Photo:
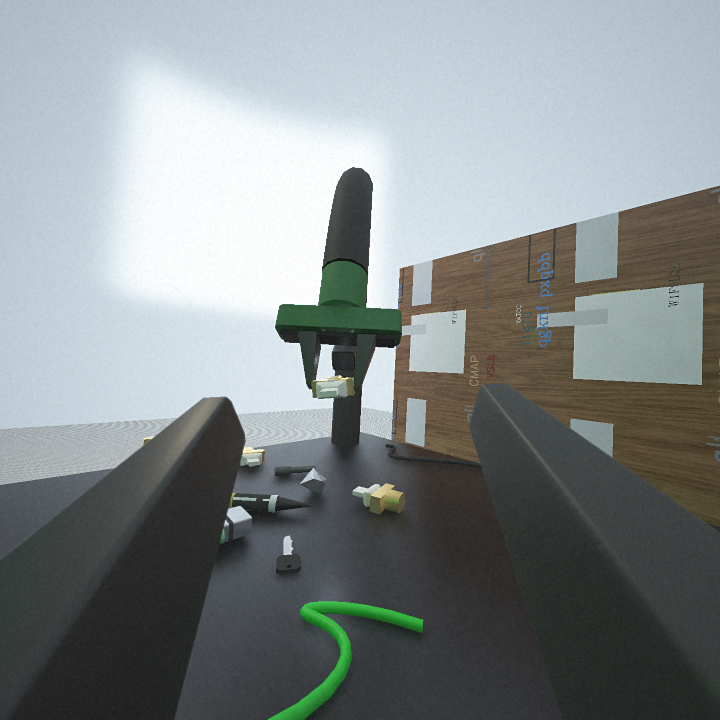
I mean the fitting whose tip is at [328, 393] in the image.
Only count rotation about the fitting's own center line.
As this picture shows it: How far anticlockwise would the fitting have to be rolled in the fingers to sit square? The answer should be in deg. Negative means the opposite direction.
-7

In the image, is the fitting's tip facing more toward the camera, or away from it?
Toward
